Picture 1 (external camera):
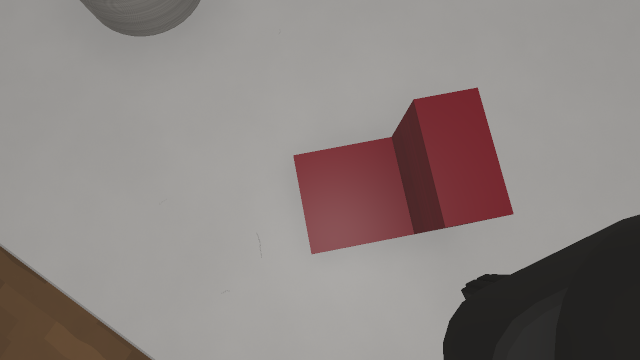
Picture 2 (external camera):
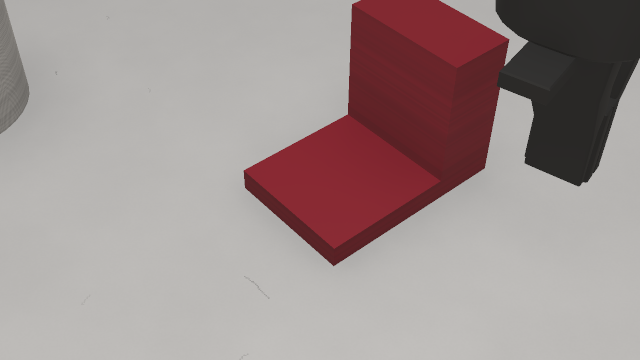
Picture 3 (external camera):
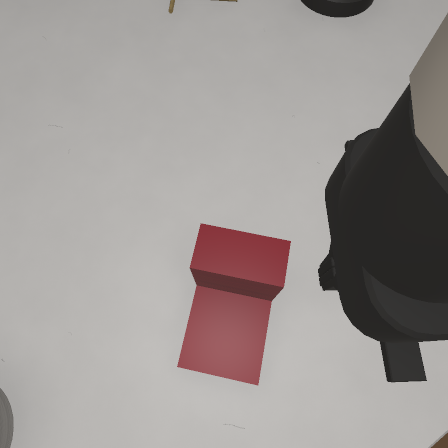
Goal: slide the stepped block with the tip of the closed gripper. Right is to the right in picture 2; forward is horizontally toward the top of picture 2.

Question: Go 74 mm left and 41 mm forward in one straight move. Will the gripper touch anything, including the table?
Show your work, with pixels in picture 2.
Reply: Path of the gripper's tip: (561, 161) to (364, 95)
Height above the table: 36 mm to 36 mm
After 27 mm, a finger hits the stepped block at (498, 44).
Answer: Yes
